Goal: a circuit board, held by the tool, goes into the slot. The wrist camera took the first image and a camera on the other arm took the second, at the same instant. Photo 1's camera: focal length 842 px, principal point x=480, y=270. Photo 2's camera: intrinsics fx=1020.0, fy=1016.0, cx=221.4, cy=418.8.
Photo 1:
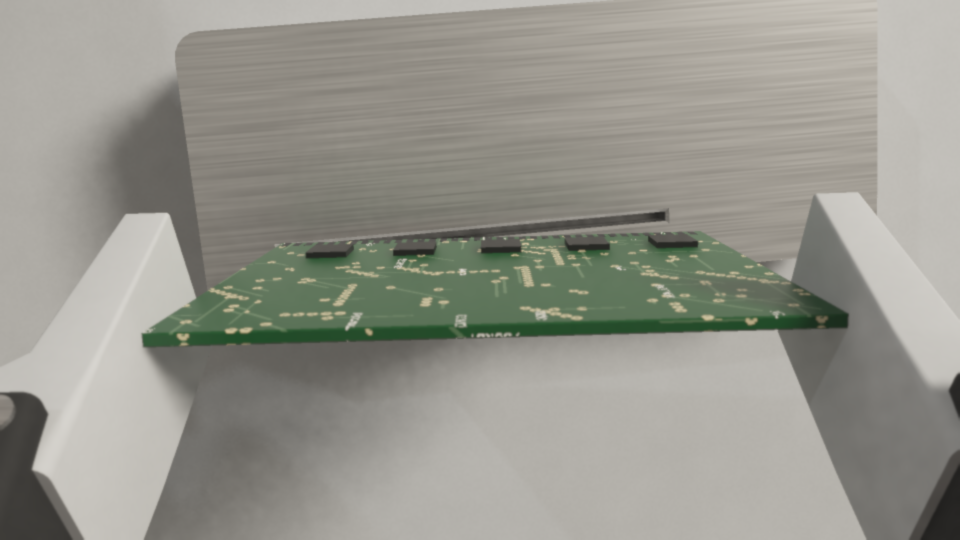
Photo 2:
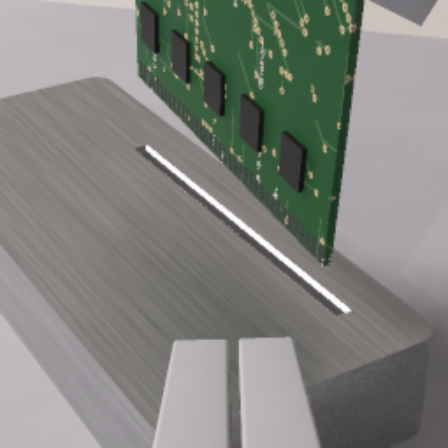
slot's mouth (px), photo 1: x=475, y=233
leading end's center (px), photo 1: x=490, y=241
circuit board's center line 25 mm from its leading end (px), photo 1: x=491, y=266
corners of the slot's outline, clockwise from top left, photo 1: x=285, y=246, x=659, y=212, x=660, y=221, x=286, y=256
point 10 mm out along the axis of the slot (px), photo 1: x=479, y=240
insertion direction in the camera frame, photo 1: [-0.08, -0.17, 0.98]
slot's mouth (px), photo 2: x=228, y=219
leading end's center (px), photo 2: x=222, y=159
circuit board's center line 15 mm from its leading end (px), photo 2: x=225, y=85
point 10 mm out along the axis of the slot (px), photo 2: x=227, y=172
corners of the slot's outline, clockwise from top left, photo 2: x=140, y=151, x=148, y=149, x=341, y=306, x=332, y=309
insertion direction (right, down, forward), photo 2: [0.02, 0.76, 0.65]
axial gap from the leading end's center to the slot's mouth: 11.9 mm
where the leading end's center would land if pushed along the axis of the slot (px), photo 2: x=224, y=215
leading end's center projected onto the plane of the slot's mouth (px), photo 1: x=484, y=233
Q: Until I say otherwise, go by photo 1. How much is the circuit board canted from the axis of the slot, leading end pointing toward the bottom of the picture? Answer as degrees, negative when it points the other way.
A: -1
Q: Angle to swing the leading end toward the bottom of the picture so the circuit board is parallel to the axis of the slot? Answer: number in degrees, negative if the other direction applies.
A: 1
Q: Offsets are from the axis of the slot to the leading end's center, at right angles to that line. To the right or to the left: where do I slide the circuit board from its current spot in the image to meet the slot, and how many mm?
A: To the left, 1.8 mm
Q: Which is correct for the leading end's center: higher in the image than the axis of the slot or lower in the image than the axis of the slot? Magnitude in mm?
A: 0.2 mm higher
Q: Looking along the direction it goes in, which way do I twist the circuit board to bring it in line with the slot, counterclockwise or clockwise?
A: Twist it 3° counterclockwise.
